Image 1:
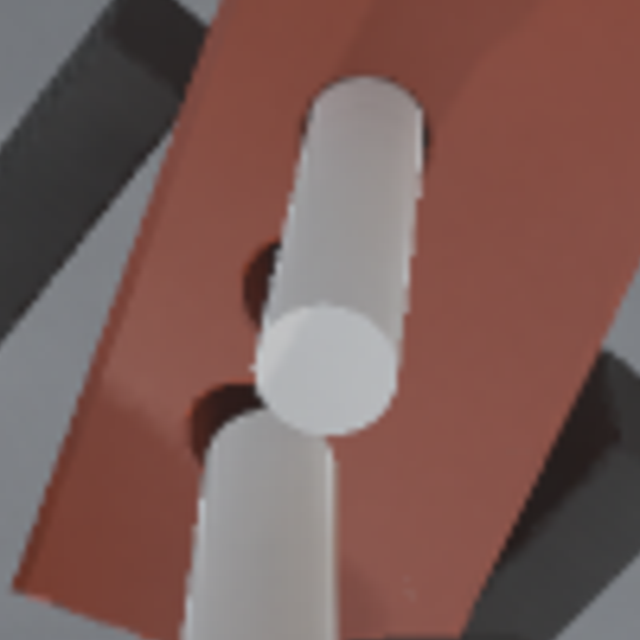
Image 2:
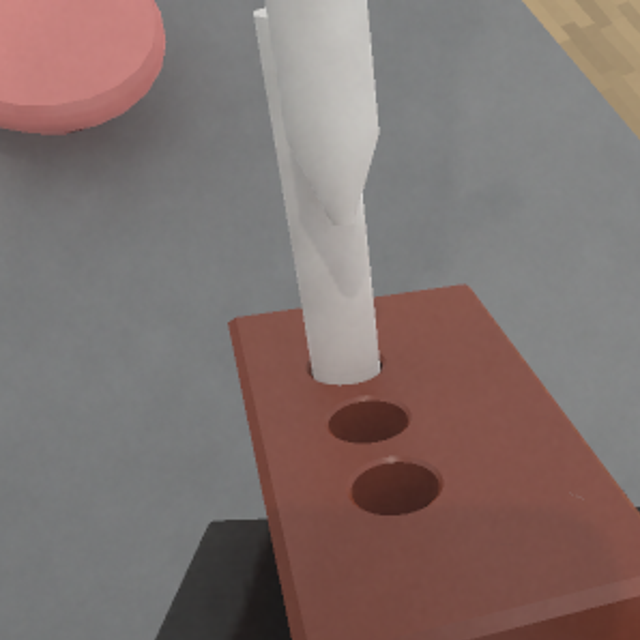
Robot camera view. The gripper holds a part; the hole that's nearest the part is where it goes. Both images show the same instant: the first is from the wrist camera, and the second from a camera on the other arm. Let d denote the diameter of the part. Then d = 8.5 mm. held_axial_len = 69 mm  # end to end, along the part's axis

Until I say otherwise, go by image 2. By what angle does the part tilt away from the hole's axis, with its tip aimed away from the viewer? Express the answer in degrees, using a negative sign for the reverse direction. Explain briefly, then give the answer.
Tip at [342, 222]
10 mm back along its center line: [328, 106]
If it were straight, that would be at [329, 109]
The difference has a component of 4.3 px away from the viewer
At about 2.89 px/mm, that's 4.3 / 2.89 = 1.5 mm
Its tail end leans asin(1.5 / 10) = 9° that way, so its tip points toward the viewer
Answer: -9

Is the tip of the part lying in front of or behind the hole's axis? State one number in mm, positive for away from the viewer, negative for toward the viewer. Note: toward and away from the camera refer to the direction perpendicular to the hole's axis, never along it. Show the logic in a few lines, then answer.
Image 2: tip at [342, 222], hole at [367, 418]
Image 1: tip at [272, 432], hole at [302, 295]
Let g be the gap along the axis, d the offset away from image 2's camera, and s the offset to the right in image 2
s ≈ -0.2 mm
In image 2 it looks 18.7 mm out along the axis: 0.84 g + 0.54 d = 18.7
In image 1 it looks 9.3 mm out along the axis: 0.42 g - 0.86 d + 0.29 s = 9.3
Solving: g = 22.3 mm, d = 0.0 mm
Answer: 0.0

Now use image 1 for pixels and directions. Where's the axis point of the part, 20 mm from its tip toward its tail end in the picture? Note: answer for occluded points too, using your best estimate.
[265, 546]

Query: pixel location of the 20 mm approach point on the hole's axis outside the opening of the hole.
[278, 416]

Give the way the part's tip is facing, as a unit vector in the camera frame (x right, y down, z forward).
[0.01, -0.43, 0.90]

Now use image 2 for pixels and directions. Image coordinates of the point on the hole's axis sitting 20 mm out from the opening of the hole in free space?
[347, 246]

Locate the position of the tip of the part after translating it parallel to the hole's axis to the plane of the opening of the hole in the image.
[366, 418]

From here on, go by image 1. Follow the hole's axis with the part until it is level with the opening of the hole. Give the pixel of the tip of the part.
[299, 295]
